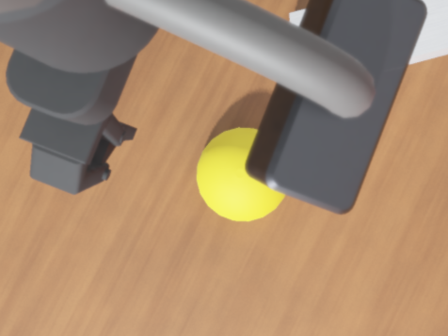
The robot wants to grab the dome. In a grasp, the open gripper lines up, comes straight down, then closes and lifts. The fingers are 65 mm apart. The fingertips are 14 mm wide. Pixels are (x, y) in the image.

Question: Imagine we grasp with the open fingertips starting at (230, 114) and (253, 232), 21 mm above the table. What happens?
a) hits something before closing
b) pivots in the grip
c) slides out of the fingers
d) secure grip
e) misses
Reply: c
